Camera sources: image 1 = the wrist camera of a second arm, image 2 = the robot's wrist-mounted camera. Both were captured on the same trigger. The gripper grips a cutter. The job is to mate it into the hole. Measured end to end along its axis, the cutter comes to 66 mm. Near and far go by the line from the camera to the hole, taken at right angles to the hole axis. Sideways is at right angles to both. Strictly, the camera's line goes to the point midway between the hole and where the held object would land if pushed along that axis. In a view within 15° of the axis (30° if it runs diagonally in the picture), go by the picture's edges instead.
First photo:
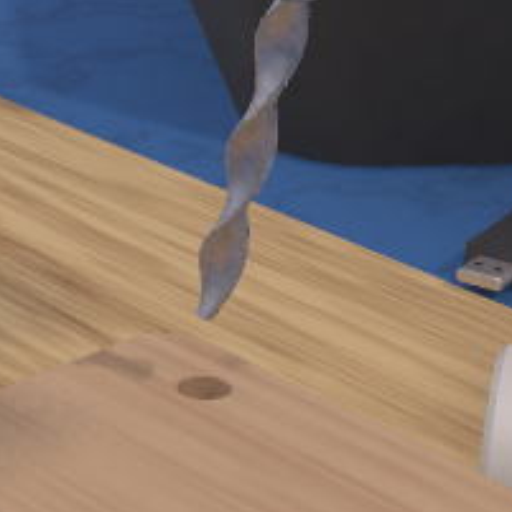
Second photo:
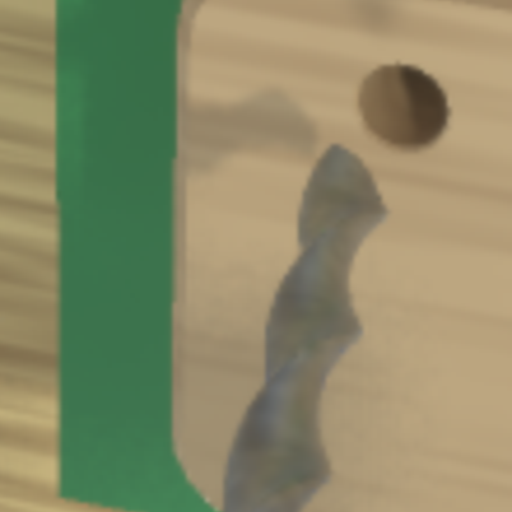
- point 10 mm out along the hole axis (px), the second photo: [348, 191]
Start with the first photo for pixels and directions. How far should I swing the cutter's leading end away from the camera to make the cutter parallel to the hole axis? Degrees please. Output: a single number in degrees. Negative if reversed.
-6
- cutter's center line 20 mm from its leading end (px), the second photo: [304, 368]
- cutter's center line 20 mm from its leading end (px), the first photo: [252, 143]
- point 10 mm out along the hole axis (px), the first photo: [207, 302]
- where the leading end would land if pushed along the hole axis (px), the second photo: [400, 103]
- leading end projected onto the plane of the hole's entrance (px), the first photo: [205, 385]
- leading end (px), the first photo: [208, 308]
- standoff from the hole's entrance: 9.1 mm
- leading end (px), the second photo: [352, 179]
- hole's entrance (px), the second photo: [401, 107]
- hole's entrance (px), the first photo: [204, 386]
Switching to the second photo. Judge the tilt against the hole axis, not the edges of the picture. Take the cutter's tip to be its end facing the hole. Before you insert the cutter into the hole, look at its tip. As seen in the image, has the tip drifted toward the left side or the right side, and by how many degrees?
The left side, 9 degrees
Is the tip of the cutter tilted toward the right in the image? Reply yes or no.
no
